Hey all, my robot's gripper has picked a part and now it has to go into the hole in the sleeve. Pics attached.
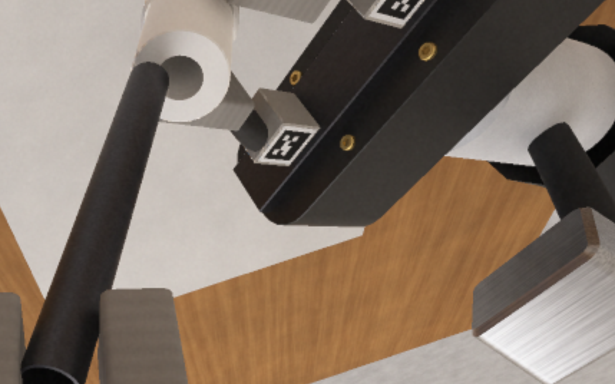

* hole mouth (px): (179, 78)
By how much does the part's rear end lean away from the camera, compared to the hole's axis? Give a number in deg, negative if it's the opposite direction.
1
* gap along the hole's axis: 2.8 mm
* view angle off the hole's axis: 26°
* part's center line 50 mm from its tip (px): (107, 208)
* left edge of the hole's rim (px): (156, 74)
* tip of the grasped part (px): (149, 81)
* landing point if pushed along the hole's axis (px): (150, 75)
